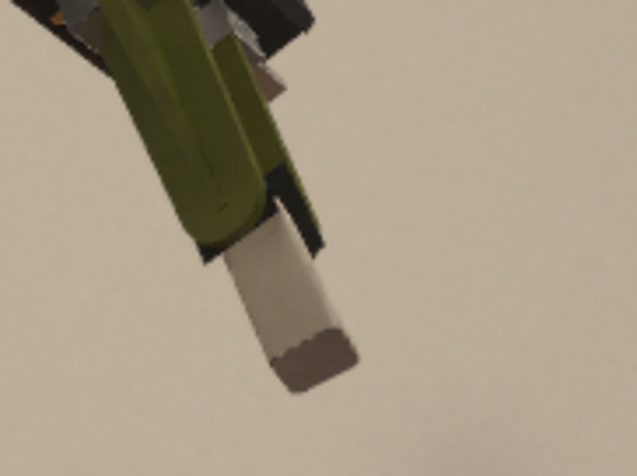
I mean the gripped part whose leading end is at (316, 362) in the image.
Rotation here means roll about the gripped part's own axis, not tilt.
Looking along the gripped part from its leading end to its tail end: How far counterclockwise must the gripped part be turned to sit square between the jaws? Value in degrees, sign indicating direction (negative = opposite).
13
